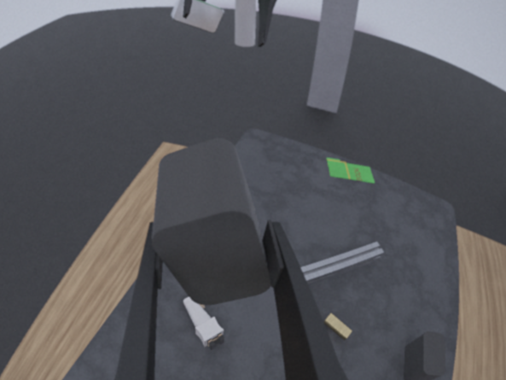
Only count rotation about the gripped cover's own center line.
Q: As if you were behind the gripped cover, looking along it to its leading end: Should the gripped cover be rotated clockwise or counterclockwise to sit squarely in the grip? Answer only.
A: Clockwise
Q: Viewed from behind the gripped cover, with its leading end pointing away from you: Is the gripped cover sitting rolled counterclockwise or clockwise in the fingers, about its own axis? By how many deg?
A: Counterclockwise, 22°
